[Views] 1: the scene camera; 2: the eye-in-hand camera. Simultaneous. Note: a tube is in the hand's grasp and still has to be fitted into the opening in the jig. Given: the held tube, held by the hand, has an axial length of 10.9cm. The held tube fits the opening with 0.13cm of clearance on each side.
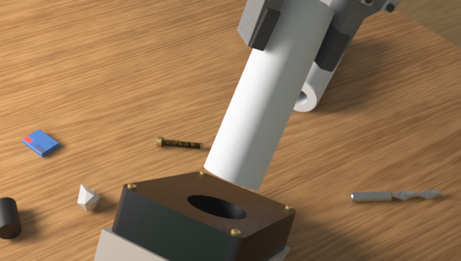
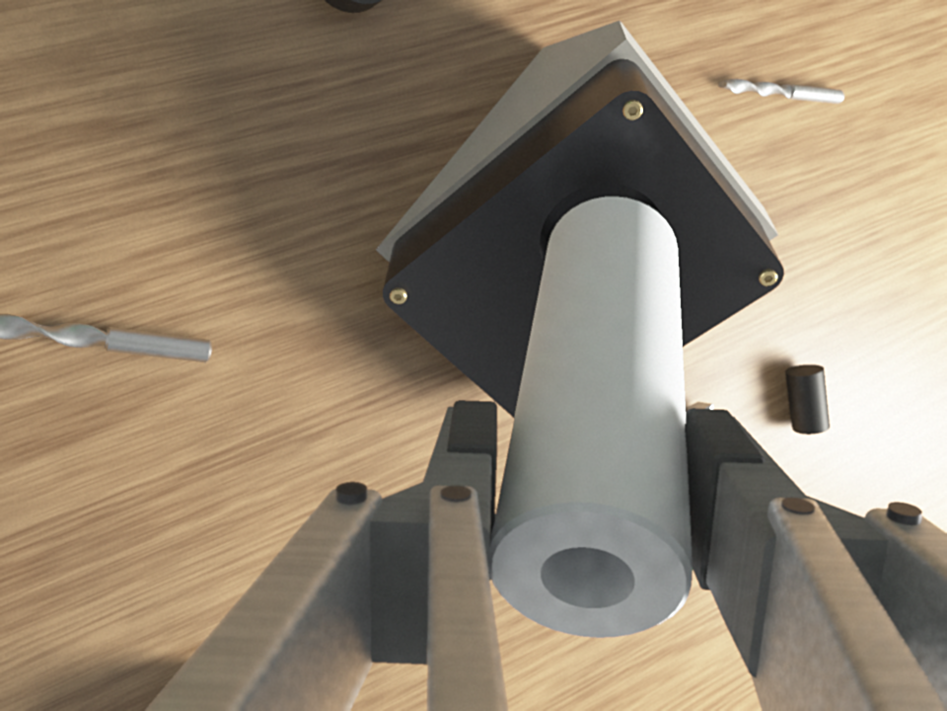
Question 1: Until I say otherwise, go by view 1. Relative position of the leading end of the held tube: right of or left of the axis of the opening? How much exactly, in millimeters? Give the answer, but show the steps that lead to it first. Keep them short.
Tip at (231,177), opening at (217,206)
Gap along the axis ≈ 21.1 mm
Pushed straight in, it lands at (221,211)
Its miss has a component of 5.6 px right
Scale that way ≈ 1.69 px/mm
Offset = 5.6 / 1.69 = 3.3 mm
So: Right, 3.3 mm
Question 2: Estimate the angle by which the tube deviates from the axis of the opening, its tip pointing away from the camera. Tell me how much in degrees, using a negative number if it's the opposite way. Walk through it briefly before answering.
If it were straight, the tube would be seen about 77° from end-on
It's seen about 81° from end-on
Its tail end leans 81 - 77 = 4° farther from the camera, so its tip points closer to the camera
So: -4
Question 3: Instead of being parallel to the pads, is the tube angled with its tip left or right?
Left
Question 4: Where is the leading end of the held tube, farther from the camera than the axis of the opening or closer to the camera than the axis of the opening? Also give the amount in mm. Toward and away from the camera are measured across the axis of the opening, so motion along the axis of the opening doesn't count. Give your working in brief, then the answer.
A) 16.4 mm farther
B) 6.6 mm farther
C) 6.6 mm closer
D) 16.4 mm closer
View 1: tip at (231,177), opening at (217,206)
View 2: tip at (611,255), opening at (602,241)
Let g be the gap along the axis, d the offset away from view 1's camera, and s the offset to the right in view 1
s ≈ 3.3 mm
In view 1 it looks 18.4 mm out along the axis: 0.96 g + 0.28 d = 18.4
In view 2 it looks 1.7 mm across the axis (right is positive): -0.64 d - 0.77 s = 1.7
Solving: g = 21.1 mm, d = -6.6 mm
So: C
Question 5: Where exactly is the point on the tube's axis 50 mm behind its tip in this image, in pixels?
(265,97)
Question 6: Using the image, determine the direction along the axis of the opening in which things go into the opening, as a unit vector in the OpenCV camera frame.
[-0.28, 0.95, 0.14]
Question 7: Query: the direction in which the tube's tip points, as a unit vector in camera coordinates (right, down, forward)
[-0.39, 0.92, 0.07]
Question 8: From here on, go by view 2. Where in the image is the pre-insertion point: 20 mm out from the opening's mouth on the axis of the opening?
(608,276)
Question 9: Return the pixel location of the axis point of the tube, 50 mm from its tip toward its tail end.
(603,367)
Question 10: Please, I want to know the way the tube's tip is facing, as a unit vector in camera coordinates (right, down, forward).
[0.17, -0.59, 0.79]
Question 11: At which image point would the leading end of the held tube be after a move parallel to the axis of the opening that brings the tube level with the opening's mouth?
(604,219)
